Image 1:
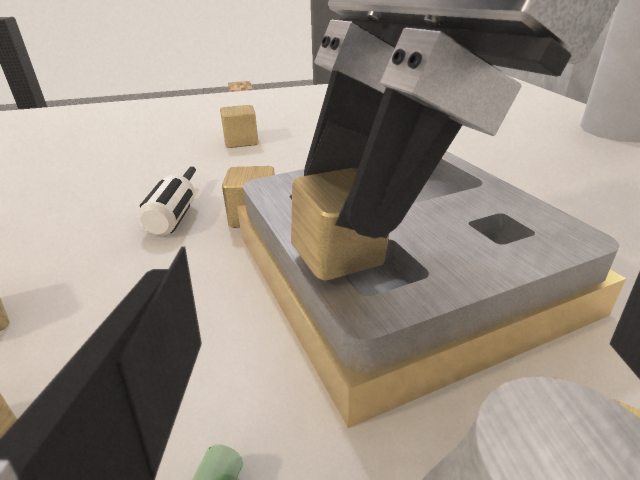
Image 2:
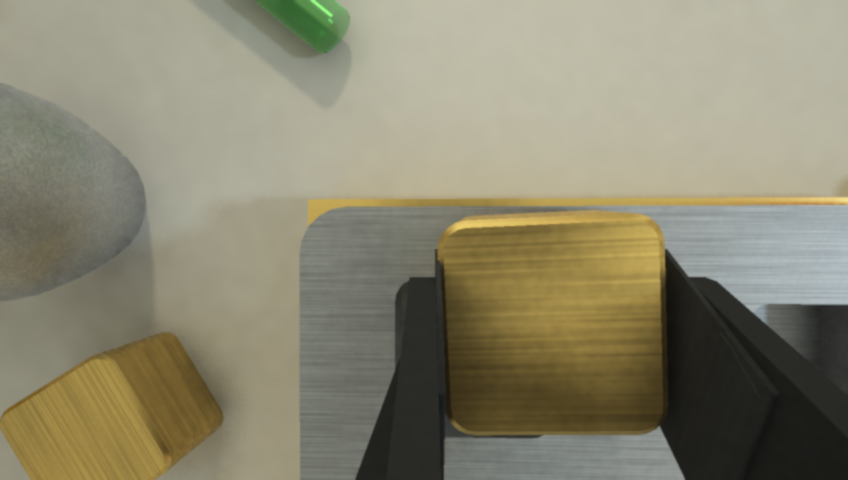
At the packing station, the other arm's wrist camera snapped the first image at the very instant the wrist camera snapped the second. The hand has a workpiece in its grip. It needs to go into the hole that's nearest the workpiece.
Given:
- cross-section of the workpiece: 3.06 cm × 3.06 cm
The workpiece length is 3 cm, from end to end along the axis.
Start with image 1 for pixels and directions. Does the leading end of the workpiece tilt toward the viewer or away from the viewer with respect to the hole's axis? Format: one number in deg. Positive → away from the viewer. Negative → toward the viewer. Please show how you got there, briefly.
If it were straight, the workpiece would be seen about 56° from end-on
It's seen about 54° from end-on
Its tail end leans 56 - 54 = 2° toward the viewer, so its leading end points away from the viewer
Answer: 2

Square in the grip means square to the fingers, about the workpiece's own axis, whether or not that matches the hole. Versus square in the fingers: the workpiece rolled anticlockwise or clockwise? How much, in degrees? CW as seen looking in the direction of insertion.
Anticlockwise, 3°

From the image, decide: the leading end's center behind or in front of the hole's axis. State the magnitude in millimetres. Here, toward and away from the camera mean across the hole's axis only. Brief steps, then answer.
Image 1: leading end at [336, 252], hole at [378, 265]
Image 2: leading end at [534, 293], hole at [474, 358]
Let g be the gap along the axis, d the offset away from image 1's camera, and s the offset to the right in image 1
s ≈ -17.1 mm
In image 1 it looks 4.1 mm out along the axis: 0.81 g + 0.59 d + 0.03 s = 4.1
In image 2 it looks 13.5 mm across the axis (right is positive): 0.77 d - 0.63 s = 13.5
Solving: g = 3.1 mm, d = 3.5 mm
Answer: Behind, 3.5 mm

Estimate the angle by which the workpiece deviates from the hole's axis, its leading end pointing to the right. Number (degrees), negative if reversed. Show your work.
Leading end at [336, 252]
20 mm back along its center line: [340, 210]
If it were straight, that would be at [336, 209]
The difference has a component of 4.6 px to the right
At about 2.59 px/mm, that's 4.6 / 2.59 = 1.8 mm
Its tail end leans asin(1.8 / 20) = 5° that way, so its leading end points to the left
Answer: -5

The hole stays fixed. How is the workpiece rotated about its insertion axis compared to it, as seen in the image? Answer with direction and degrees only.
counterclockwise 3 degrees

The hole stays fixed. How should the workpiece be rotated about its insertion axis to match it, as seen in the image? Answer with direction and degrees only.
clockwise 3 degrees

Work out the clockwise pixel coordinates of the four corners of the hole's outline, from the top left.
[326, 255], [390, 237], [433, 275], [362, 298]

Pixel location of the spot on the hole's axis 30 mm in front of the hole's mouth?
[381, 199]

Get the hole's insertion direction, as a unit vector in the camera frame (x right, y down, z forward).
[0.03, 0.84, 0.54]

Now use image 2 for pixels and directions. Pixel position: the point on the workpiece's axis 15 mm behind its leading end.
[542, 308]

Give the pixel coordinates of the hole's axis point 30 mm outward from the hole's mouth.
[482, 405]

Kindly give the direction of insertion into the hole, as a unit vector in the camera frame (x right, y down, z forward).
[0.04, -0.01, 1.00]

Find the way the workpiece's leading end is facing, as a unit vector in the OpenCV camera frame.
[0.11, -0.07, 0.99]

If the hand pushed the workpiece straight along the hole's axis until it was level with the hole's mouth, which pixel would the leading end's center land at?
[532, 291]

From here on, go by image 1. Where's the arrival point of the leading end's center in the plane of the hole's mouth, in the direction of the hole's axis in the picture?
[336, 258]
